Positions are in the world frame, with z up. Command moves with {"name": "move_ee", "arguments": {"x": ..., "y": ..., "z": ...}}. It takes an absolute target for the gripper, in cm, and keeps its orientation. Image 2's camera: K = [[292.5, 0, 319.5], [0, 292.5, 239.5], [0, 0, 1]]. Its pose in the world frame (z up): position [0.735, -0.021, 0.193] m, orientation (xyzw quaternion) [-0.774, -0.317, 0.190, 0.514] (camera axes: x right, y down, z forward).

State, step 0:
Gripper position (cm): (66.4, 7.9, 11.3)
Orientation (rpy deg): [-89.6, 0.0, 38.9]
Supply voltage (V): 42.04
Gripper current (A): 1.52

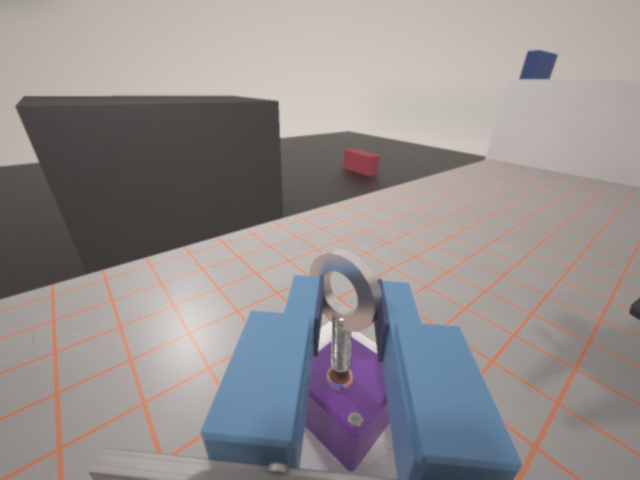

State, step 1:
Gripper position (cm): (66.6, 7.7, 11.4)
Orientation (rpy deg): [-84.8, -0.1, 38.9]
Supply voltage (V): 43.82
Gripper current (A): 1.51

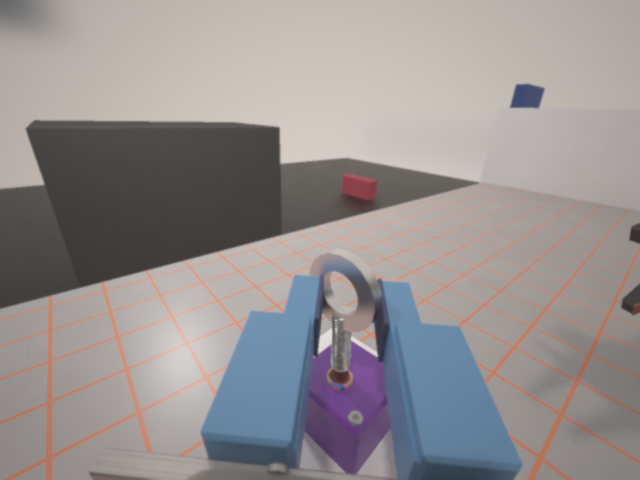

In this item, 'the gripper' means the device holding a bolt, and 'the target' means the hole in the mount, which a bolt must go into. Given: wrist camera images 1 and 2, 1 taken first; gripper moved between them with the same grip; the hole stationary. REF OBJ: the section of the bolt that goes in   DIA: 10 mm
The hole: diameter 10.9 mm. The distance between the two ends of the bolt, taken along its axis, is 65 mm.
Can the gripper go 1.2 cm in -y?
{"name": "move_ee", "arguments": {"x": 66.6, "y": 6.5, "z": 11.4}}
